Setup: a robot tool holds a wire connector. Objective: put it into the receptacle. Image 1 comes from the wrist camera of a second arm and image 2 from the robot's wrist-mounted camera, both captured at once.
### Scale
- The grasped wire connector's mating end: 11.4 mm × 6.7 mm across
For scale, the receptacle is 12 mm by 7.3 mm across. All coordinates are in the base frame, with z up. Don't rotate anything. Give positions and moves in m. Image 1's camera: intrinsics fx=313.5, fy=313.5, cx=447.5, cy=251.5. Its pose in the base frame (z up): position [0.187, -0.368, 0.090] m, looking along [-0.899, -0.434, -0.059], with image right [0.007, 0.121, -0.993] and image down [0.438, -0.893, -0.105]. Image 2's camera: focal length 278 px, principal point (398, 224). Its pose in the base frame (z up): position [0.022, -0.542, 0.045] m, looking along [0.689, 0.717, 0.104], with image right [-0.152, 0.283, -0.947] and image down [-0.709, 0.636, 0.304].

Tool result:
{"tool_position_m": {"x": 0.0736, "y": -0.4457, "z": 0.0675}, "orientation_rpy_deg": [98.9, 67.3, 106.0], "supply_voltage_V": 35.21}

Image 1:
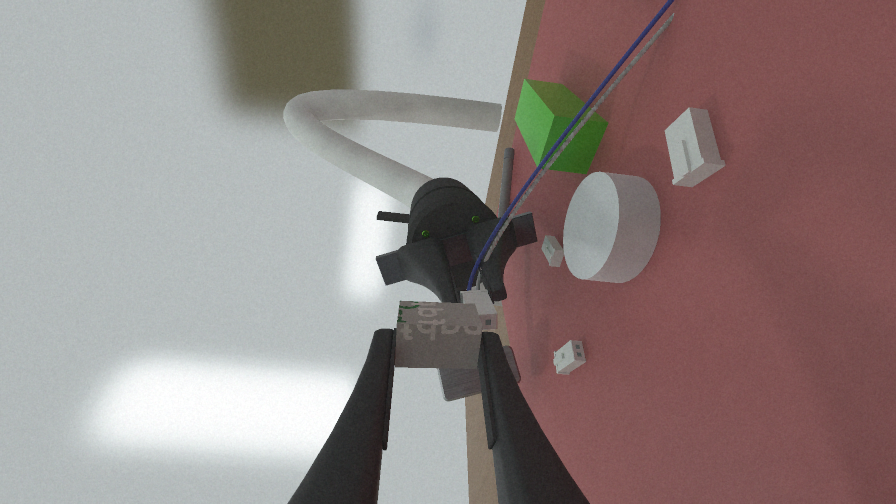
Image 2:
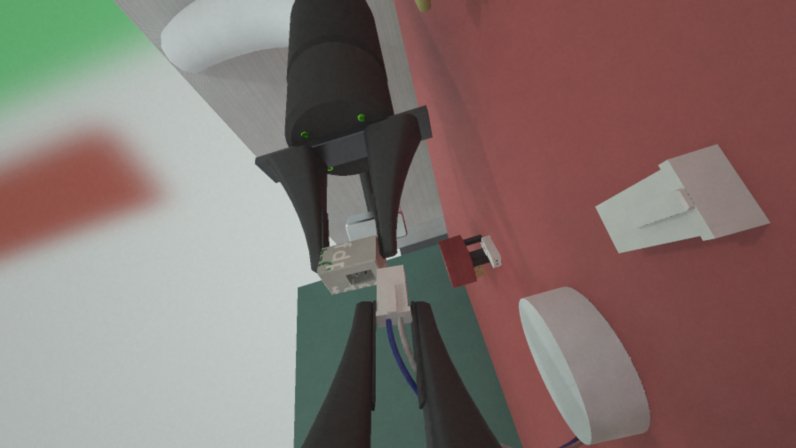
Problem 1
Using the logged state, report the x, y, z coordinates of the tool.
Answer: {"x": 0.0736, "y": -0.4457, "z": 0.0675}
